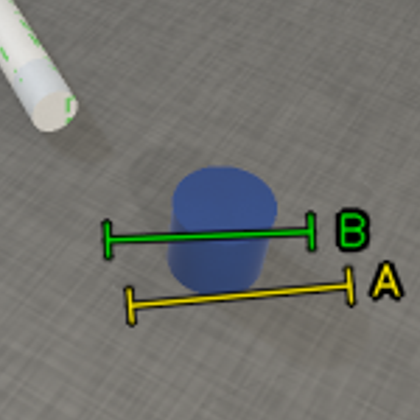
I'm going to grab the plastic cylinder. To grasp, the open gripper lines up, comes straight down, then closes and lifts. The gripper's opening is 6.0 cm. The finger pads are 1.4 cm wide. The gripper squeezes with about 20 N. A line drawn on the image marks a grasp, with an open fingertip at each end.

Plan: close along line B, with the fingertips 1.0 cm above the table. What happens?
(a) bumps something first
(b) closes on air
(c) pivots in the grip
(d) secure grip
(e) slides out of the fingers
d
